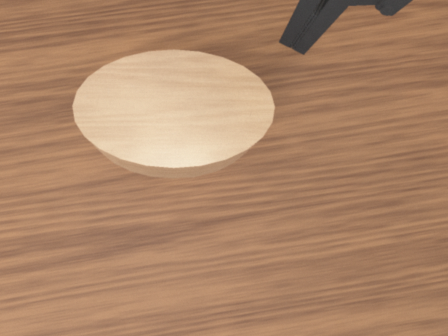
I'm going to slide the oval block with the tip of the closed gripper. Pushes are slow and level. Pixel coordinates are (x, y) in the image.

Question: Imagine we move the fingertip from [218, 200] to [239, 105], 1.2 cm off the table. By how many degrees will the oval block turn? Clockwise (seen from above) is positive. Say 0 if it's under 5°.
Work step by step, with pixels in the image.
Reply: In the image, it goes mostly up.
The center of mass is at [173, 118]. Projected to the push's height, it's at [173, 123].
The push's line passes right of the center of mass.
Pushing up, right of the center of mass, turns it counterclockwise.
Answer: -38
